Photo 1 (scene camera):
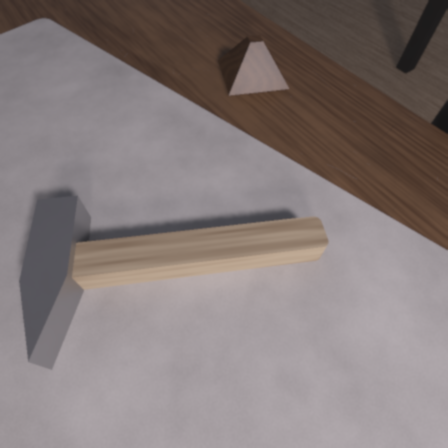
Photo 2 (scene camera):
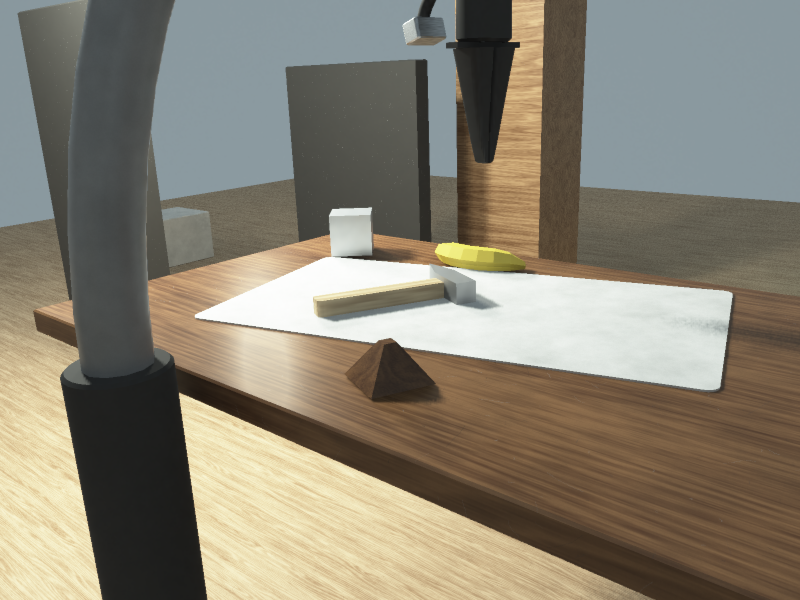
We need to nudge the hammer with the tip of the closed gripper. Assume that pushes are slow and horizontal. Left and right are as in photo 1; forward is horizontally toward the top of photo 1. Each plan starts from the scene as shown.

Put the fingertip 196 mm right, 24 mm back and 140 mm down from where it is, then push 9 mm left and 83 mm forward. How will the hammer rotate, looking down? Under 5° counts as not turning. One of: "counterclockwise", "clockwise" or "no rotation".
counterclockwise

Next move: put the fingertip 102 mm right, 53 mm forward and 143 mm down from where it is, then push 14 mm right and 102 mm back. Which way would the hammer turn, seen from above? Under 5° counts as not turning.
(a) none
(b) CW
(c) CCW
b

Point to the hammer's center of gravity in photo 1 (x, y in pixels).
[71, 260]
